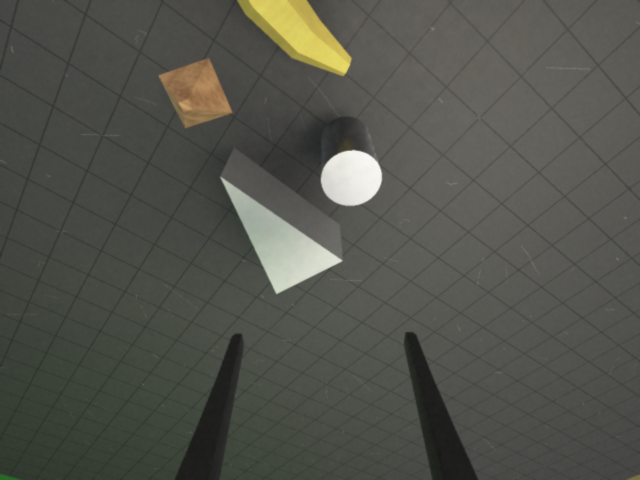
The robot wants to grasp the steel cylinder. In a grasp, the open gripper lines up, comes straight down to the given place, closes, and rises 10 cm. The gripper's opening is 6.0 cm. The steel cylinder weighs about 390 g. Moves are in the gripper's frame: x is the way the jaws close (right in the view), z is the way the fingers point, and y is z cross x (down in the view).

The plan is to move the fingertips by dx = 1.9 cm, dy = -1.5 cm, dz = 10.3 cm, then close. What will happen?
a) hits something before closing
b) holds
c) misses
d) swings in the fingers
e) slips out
b
